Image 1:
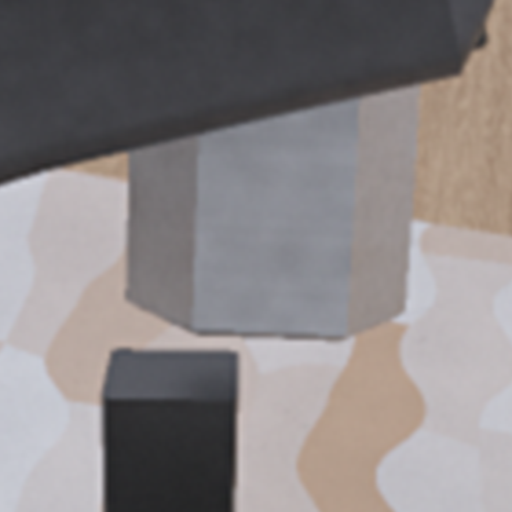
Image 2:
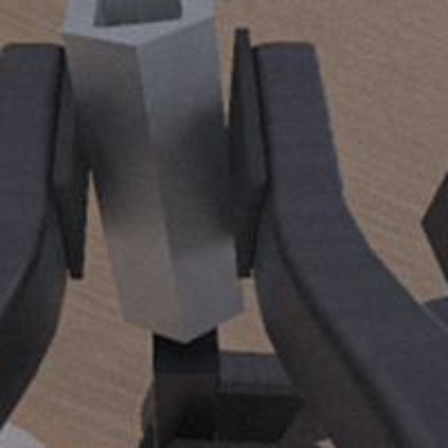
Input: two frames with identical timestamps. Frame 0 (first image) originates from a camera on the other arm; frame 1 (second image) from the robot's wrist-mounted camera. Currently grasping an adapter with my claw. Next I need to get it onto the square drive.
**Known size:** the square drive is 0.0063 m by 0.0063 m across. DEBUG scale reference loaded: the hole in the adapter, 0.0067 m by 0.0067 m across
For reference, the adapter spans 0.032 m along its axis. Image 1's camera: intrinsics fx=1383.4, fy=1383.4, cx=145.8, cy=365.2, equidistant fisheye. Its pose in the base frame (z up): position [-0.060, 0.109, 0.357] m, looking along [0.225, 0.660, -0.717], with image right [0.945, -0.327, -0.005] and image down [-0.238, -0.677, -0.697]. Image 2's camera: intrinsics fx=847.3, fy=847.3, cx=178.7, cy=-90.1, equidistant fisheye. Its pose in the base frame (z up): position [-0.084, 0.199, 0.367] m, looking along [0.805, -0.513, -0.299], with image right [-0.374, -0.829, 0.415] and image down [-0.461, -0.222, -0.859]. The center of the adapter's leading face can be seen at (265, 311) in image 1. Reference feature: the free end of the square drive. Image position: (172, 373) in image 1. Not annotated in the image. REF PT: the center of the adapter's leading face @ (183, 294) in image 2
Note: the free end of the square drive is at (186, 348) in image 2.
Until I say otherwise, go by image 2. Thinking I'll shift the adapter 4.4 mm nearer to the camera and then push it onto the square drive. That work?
Not yet. Swing the adapter's tail end 7° to the right, pivoting on its leading end. Then make that move, and push it straight on.
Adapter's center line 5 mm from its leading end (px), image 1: (270, 205)
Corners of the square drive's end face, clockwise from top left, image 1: (111, 348), (238, 350), (239, 400), (99, 397)
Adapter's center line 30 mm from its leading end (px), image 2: (141, 28)
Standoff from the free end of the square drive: 3.1 mm
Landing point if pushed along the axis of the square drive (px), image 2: (183, 315)
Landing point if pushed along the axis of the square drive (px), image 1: (263, 373)
